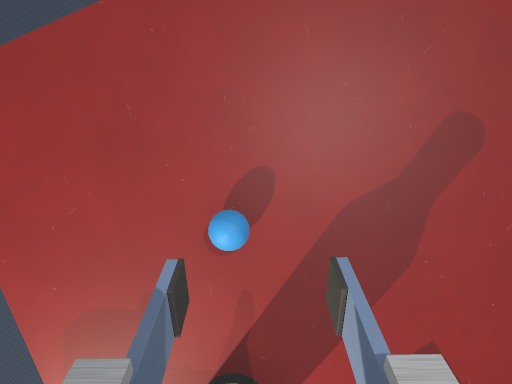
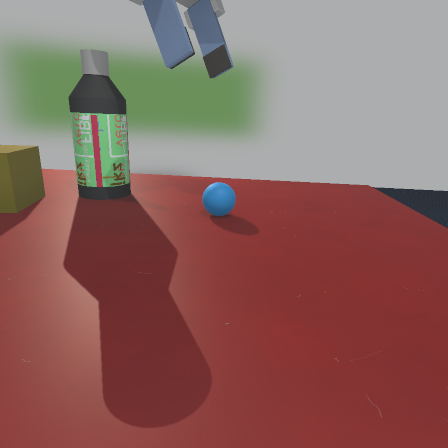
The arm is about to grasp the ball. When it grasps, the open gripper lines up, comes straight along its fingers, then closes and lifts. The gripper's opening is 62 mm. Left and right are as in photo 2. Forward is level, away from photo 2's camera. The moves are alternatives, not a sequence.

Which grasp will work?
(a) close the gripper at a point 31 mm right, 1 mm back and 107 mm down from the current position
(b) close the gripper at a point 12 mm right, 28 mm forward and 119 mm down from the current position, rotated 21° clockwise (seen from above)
(b)

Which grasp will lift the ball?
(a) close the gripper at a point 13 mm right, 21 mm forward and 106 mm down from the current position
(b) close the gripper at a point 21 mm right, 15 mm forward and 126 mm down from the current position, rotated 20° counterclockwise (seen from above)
(b)

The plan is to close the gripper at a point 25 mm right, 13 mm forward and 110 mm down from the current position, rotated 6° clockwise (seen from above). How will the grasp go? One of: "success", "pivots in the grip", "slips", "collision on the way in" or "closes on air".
success

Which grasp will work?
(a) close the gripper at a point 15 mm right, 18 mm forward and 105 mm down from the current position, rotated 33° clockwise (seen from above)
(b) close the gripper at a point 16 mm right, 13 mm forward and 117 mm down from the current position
(b)

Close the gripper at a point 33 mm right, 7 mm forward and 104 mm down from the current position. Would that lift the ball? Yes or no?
No

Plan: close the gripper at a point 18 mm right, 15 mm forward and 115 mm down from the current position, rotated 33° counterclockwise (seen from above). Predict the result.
It's held firmly, and lifts cleanly.
